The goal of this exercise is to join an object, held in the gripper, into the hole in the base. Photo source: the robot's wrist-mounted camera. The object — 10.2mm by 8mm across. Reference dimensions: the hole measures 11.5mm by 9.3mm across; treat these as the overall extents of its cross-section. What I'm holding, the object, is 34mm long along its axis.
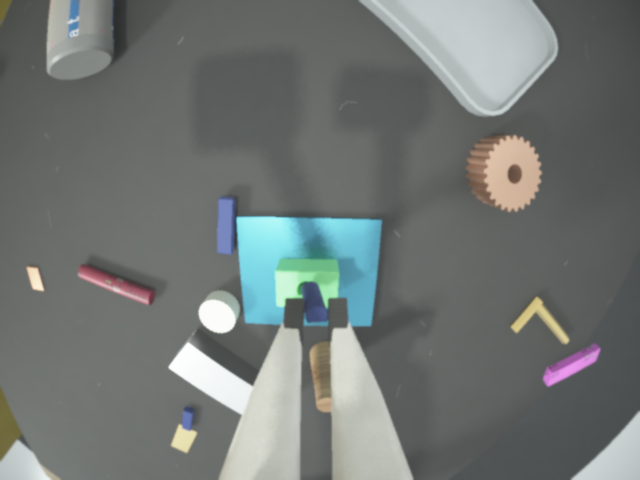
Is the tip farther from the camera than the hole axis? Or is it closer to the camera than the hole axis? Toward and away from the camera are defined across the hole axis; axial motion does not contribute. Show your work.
Tip at (310, 289), hole at (306, 290)
Gap along the axis ≈ 3.4 mm
Pushed straight in, it lands at (310, 286)
Its miss has a component of 3.8 px closer to the camera
Scale that way ≈ 1.59 px/mm
Offset = 3.8 / 1.59 = 2.4 mm
=> Closer
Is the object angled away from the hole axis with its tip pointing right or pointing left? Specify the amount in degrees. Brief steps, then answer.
Tip at (310, 289)
30 mm back along its center line: (316, 313)
If it were straight, that would be at (308, 319)
The difference has a component of 7.0 px right
At about 2.21 px/mm, that's 7.0 / 2.21 = 3.2 mm
Its back end leans asin(3.2 / 30) = 6° that way, so its tip points left
=> Left, 6°
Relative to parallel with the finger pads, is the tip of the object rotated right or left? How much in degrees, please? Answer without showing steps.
Left, 7°
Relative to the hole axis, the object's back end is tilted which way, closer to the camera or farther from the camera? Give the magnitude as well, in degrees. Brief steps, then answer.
Tip at (310, 289)
30 mm back along its center line: (316, 313)
If it were straight, that would be at (308, 319)
The difference has a component of 6.0 px closer to the camera
At about 1.85 px/mm, that's 6.0 / 1.85 = 3.2 mm
Its back end leans asin(3.2 / 30) = 6° that way, so its tip points farther from the camera
=> Closer, 6°
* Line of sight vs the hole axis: 27°
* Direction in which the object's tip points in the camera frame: [-0.12, -0.20, 0.97]
